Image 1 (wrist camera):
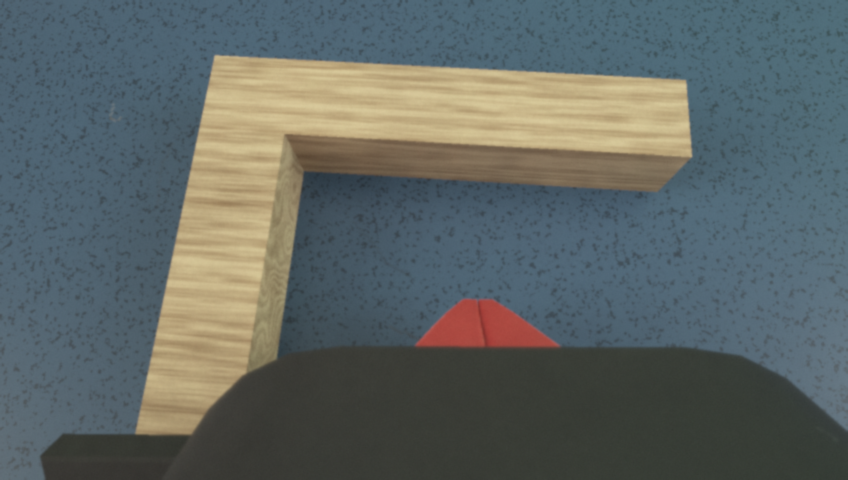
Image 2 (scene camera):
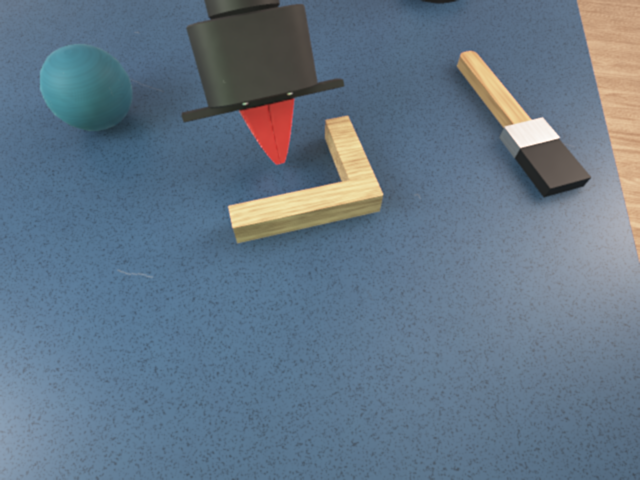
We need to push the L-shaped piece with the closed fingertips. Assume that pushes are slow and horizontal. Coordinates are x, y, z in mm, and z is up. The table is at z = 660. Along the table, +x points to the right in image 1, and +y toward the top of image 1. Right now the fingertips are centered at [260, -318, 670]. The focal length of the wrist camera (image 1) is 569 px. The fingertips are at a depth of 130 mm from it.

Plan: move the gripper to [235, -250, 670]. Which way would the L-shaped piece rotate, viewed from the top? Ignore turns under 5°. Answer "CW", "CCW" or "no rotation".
CCW
